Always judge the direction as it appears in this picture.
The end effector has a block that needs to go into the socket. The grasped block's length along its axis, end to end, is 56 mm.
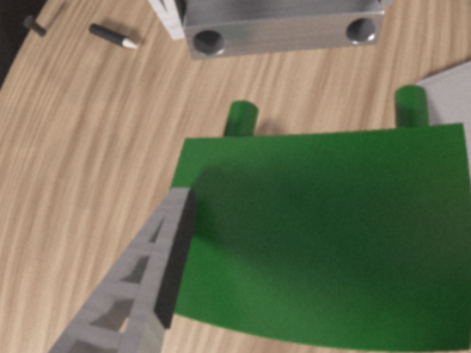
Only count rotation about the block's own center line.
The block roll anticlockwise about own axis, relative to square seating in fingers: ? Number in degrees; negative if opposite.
19

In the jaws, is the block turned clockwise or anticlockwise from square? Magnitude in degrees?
anticlockwise, 19°
